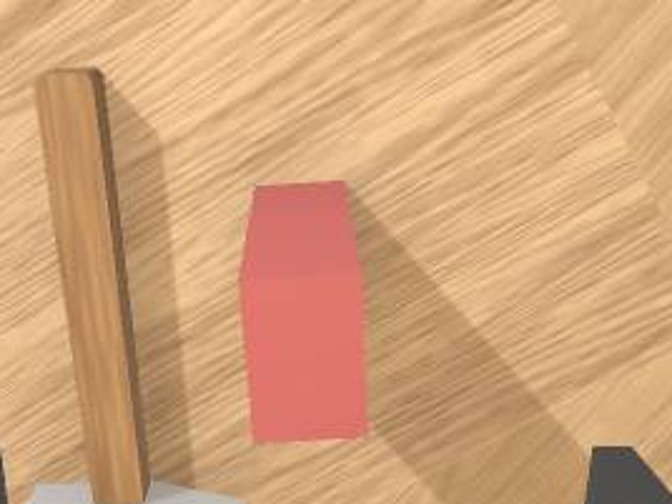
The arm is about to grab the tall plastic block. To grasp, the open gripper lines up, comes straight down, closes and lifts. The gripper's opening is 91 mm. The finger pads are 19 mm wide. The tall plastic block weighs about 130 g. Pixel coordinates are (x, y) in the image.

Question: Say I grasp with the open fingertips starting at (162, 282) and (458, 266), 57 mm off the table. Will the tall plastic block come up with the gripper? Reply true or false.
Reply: true
